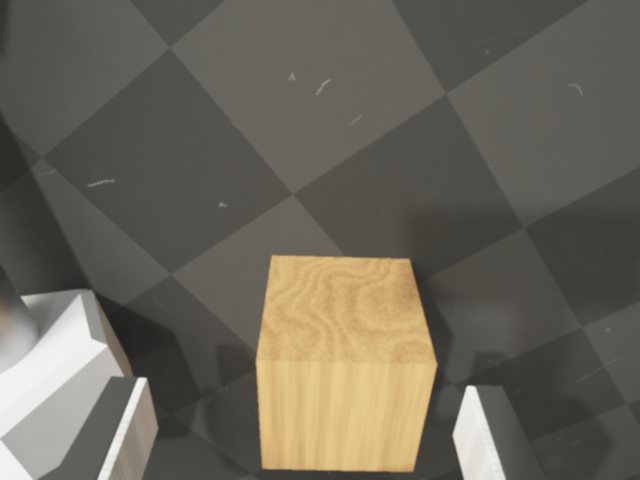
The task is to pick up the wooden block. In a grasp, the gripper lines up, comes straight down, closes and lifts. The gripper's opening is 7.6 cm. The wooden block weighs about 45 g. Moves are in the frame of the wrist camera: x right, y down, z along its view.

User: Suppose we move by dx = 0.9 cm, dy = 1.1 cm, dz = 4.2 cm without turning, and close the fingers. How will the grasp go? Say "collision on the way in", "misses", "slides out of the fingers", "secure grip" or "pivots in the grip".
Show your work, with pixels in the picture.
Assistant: Open fingertips: (222, 393) and (450, 399)
Their height above the table: 1.4 cm
Way in: clear.
The fingers overlap it by 2.9 cm from their tips.
Width at the pads: 4.1 cm
Once gripped, the pads press on it head-on.
Weight: about 45 g
Center of mass: (339, 359), 2.1 cm horizontally from the middle of where it's gripped
The pads can hold that.
Answer: secure grip

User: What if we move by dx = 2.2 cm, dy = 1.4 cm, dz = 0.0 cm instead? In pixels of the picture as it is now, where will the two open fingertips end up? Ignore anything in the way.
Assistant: (243, 458) and (549, 465)

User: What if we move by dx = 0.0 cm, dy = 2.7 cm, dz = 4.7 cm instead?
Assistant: (199, 436) and (420, 441)

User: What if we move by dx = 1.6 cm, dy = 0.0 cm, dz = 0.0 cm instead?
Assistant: (219, 403) and (525, 410)

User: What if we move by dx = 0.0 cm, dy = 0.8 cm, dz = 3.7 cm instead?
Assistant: (192, 389) and (426, 395)

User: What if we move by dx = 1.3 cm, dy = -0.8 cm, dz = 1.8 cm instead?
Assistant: (219, 354) and (486, 361)
